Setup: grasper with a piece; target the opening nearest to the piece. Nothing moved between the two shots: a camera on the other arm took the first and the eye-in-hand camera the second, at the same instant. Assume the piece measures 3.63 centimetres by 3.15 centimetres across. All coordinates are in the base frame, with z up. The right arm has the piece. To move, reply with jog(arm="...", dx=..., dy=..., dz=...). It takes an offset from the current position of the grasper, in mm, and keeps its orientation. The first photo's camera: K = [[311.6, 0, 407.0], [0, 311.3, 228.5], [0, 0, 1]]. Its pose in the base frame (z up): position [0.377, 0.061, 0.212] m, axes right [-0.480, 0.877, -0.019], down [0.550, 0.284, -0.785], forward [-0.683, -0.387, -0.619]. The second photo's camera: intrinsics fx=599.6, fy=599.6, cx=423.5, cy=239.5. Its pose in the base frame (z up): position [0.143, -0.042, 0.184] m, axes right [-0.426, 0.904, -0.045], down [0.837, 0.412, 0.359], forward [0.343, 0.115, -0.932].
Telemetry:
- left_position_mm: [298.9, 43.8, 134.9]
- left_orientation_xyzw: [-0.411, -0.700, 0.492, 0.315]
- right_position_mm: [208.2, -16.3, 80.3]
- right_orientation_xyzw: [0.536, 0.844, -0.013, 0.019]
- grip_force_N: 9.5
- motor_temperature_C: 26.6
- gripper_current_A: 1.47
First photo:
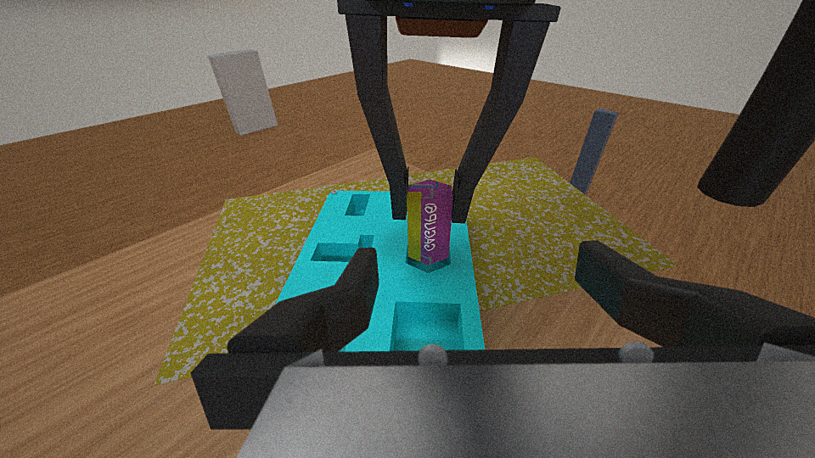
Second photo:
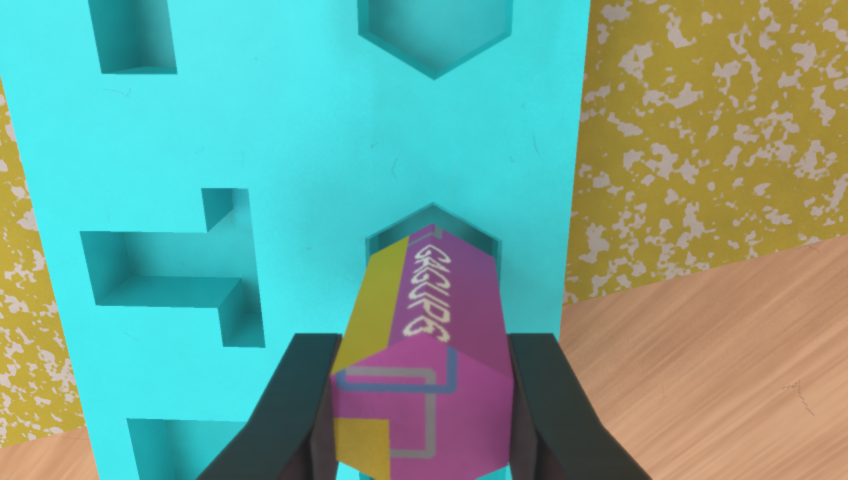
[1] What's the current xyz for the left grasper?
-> [298.9, 43.8, 134.9]

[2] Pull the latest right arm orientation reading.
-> [0.536, 0.844, -0.013, 0.019]
